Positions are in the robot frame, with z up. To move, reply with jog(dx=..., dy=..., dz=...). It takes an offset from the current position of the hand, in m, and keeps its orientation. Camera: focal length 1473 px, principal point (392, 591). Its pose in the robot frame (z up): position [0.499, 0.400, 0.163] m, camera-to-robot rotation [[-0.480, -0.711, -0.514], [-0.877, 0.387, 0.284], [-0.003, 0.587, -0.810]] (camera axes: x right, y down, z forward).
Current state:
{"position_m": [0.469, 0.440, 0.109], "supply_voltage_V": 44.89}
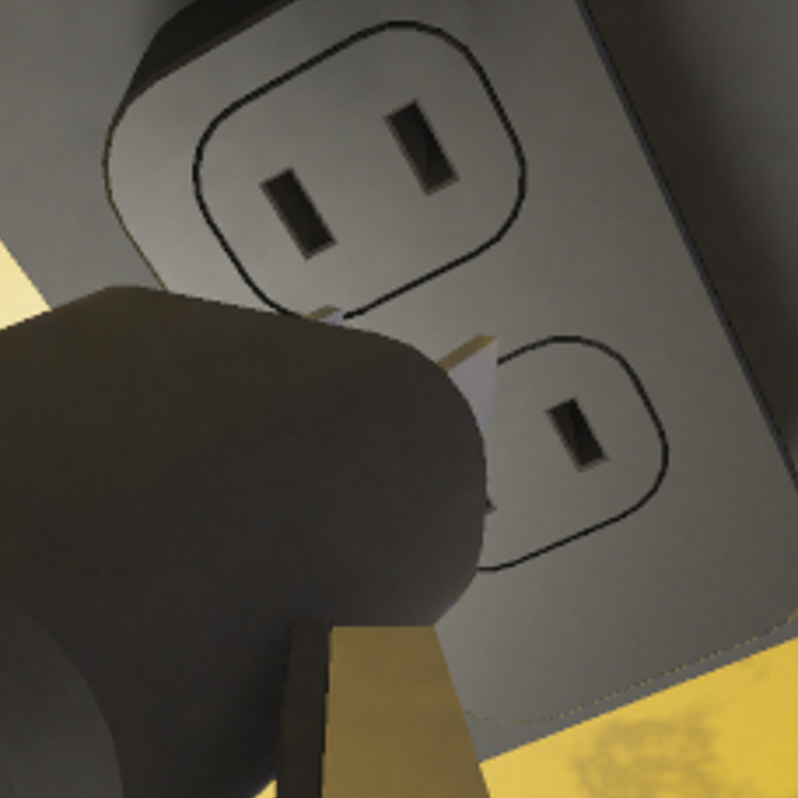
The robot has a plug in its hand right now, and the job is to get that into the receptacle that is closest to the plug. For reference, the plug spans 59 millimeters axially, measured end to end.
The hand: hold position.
jog(dx=0.000, dy=0.000, dz=0.000)
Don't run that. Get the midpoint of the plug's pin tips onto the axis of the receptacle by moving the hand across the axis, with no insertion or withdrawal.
jog(dx=0.004, dy=0.002, dz=0.000)
